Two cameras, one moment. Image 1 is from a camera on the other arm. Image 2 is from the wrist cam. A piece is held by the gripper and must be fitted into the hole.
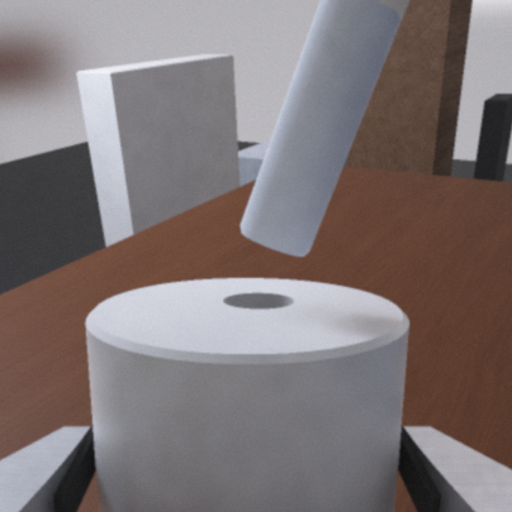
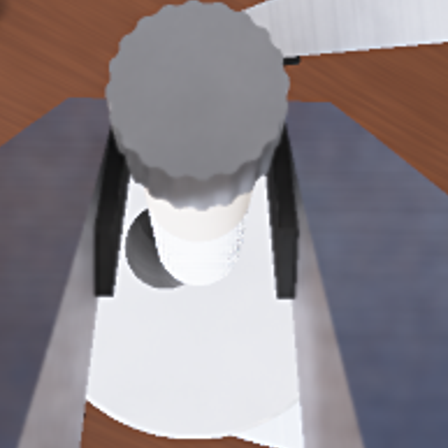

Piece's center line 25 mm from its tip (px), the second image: [199, 206]
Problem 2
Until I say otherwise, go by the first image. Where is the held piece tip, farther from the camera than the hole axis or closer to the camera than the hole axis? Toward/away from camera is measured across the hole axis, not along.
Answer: Closer
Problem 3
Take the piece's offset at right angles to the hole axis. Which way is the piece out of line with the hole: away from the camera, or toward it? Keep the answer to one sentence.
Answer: It is out of line toward the camera.
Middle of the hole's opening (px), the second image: [165, 246]
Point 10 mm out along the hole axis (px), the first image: [259, 242]
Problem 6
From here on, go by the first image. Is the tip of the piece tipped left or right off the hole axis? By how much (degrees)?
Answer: 19.7 degrees left
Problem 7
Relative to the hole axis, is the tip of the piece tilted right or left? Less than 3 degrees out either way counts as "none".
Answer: Left
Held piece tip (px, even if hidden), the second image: [199, 241]
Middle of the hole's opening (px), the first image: [258, 300]
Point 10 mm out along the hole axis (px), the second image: [163, 260]
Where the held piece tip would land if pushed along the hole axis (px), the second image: [199, 228]
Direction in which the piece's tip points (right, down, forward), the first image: [-0.34, 0.90, 0.27]
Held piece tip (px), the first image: [272, 244]
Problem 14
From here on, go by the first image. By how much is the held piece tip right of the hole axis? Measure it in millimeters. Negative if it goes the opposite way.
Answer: 2
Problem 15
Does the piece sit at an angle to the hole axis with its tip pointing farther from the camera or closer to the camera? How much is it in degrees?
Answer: 1.2 degrees farther
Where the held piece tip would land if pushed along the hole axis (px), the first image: [272, 307]
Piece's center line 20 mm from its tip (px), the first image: [320, 118]
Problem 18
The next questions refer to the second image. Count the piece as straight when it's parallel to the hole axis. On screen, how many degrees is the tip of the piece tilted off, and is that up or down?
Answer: 19.8°, down
